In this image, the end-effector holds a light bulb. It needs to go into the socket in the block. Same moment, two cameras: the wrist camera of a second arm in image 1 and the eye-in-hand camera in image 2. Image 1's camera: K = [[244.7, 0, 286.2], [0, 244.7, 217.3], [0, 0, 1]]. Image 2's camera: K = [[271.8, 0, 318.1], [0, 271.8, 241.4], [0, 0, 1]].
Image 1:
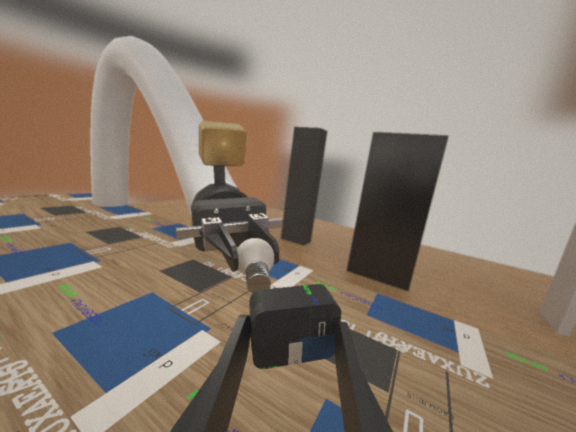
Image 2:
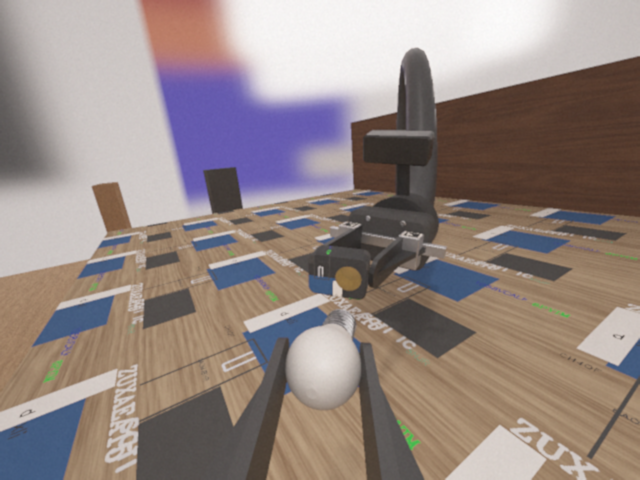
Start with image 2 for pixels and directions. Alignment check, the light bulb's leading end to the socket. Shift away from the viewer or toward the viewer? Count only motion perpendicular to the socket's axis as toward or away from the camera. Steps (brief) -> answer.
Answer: Image 2: leading end at (341, 322), socket at (348, 278)
Image 1: leading end at (259, 284), socket at (274, 313)
Let g be the gap along the axis, d the offset away from image 2's camera, and s the offset to the right in image 2
s ≈ 5.2 mm
In image 2 it looks 23.0 mm out along the axis: 0.45 g + 0.89 d - 0.03 s = 23.0
In image 1 it looks 20.3 mm out along the axis: 0.62 g - 0.78 d - 0.02 s = 20.3
Solving: g = 40.1 mm, d = 5.7 mm
So: Toward
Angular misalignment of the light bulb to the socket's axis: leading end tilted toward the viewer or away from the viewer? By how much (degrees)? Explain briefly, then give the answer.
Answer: If it were straight, the light bulb would be seen about 36° from end-on
It's seen about 31° from end-on
Its back end leans 36 - 31 = 5° toward the viewer, so its leading end points away from the viewer
So: Away, 5°
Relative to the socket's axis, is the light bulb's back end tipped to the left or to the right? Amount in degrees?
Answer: Left, 2°
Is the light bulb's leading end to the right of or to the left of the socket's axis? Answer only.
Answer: Right
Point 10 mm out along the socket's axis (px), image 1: (271, 301)
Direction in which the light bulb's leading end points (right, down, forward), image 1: [0.19, 0.35, -0.92]
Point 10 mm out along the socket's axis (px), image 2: (345, 285)
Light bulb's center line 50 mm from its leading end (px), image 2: (313, 390)
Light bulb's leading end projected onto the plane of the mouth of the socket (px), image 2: (352, 288)
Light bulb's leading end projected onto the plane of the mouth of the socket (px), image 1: (267, 325)
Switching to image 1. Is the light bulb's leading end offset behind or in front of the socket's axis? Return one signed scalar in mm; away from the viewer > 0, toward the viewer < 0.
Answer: 6.0
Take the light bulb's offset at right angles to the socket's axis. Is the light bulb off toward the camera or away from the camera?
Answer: away from the camera
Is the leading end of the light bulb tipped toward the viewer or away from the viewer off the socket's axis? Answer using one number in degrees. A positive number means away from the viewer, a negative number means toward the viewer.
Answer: 5
